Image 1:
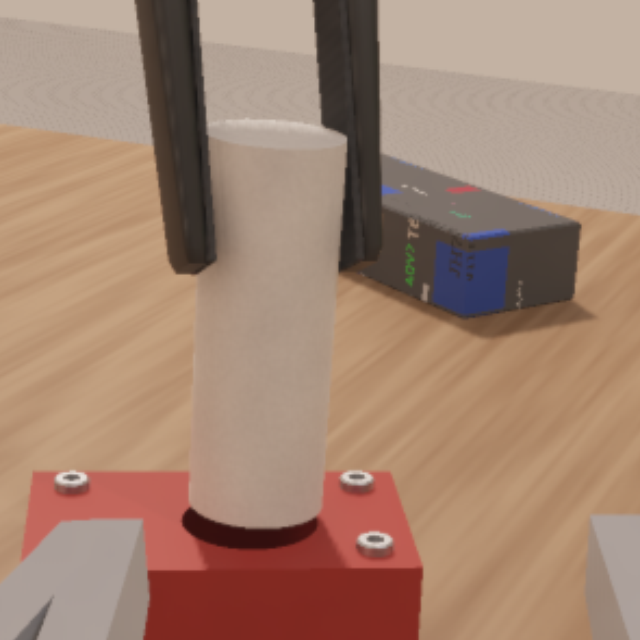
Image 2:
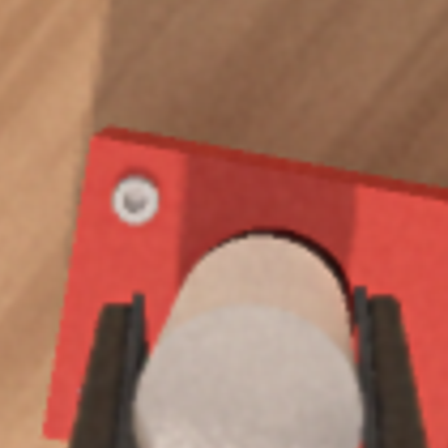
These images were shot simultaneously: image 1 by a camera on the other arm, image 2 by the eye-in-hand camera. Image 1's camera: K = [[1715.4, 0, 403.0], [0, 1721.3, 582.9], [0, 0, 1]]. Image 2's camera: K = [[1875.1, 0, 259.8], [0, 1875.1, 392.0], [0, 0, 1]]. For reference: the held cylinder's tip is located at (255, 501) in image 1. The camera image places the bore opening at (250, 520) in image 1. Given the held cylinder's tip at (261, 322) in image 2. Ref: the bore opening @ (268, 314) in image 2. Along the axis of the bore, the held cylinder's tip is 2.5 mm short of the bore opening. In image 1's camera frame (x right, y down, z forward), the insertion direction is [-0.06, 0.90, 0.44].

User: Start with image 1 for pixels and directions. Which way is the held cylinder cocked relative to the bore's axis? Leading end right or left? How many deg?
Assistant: Left, 2°
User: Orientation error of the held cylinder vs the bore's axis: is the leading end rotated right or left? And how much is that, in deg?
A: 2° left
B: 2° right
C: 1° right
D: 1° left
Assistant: A
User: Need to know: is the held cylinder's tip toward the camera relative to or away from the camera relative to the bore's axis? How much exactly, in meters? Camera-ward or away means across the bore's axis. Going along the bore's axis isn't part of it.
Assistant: Away, 0.001 m
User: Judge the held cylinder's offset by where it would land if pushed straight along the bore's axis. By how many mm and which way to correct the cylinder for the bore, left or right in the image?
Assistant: 1 mm left
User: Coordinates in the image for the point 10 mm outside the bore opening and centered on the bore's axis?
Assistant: (251, 449)
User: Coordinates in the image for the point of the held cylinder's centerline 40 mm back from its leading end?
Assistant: (271, 196)
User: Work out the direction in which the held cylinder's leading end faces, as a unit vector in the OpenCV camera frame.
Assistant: [-0.08, 0.90, 0.42]
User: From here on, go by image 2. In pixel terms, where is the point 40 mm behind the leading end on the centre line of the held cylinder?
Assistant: (250, 398)
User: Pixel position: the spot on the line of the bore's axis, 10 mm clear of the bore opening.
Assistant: (270, 329)
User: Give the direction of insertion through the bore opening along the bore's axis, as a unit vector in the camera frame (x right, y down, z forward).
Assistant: [-0.01, -0.18, 0.98]
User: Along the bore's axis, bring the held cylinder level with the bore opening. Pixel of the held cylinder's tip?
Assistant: (260, 319)
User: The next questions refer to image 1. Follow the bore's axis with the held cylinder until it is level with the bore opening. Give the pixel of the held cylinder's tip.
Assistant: (255, 518)
